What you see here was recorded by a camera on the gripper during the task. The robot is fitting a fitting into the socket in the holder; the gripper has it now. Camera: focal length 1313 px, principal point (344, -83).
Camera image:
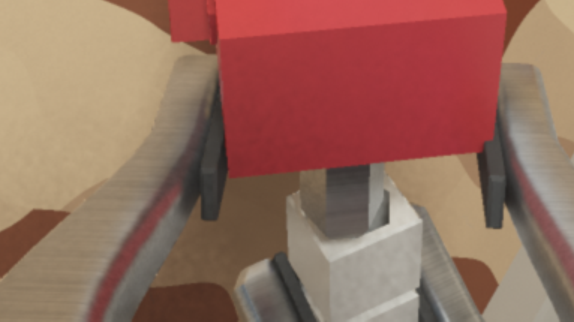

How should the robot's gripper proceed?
Turn the fitting 20 degrees counterclockwise, as seen from its rear end. Shift the fitting 1.5 mm right and 5.0 mm away from the camera. Then push it straight in.

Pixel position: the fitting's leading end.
(341, 216)

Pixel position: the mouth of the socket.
(353, 206)

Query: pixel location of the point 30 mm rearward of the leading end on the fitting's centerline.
(343, 32)

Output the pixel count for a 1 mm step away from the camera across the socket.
6.2

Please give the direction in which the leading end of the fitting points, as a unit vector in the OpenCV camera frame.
[-0.01, 0.79, 0.61]

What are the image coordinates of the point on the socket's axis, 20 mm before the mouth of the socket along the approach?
(353, 92)

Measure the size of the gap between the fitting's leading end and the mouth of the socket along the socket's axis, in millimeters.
4.2 mm

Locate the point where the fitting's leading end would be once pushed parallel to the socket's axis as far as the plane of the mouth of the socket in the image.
(341, 238)
